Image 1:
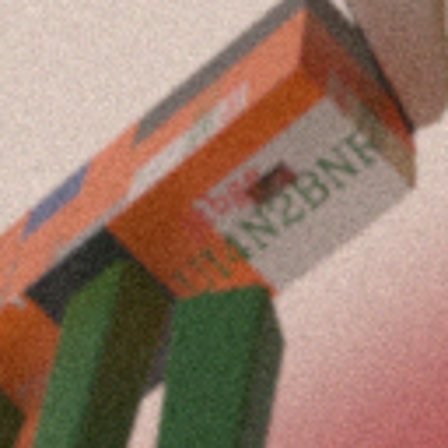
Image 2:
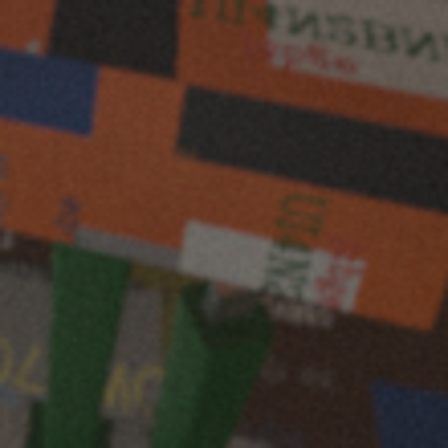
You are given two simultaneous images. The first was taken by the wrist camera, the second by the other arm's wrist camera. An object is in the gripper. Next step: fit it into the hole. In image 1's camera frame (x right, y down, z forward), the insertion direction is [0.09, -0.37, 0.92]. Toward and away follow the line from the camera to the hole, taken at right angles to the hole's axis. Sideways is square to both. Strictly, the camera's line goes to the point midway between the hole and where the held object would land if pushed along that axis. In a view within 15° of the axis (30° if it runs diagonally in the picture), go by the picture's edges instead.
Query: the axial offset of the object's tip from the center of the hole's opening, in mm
11.9 mm
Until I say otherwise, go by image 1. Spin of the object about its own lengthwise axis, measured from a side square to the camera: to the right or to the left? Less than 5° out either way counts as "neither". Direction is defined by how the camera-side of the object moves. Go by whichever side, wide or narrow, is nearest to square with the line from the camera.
Left
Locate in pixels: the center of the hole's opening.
[270, 184]
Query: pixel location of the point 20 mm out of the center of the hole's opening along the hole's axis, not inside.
[254, 293]
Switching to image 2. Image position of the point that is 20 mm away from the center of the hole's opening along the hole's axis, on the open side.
[272, 363]
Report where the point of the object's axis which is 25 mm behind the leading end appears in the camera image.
[194, 417]
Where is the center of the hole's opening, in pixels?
[306, 233]
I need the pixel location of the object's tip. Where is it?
[235, 282]
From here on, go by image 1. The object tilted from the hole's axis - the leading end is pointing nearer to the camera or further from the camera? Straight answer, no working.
Nearer
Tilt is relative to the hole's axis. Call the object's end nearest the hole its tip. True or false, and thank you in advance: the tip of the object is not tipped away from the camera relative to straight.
True
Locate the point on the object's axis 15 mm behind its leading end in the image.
[219, 395]
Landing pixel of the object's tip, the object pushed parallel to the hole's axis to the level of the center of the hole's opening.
[247, 230]
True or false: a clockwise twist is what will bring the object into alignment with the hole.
False
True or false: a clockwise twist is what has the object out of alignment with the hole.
True
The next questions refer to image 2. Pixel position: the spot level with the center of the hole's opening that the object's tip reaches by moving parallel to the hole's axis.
[253, 203]
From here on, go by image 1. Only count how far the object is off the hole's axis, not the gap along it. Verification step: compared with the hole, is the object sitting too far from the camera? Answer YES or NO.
YES
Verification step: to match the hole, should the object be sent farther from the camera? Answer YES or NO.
NO
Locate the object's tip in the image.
[236, 294]
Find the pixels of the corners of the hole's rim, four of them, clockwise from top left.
[241, 192], [282, 159], [299, 177], [258, 209]
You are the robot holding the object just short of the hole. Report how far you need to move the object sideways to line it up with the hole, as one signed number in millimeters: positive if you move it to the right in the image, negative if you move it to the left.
+1.4 mm
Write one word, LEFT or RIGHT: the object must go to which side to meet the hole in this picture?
RIGHT
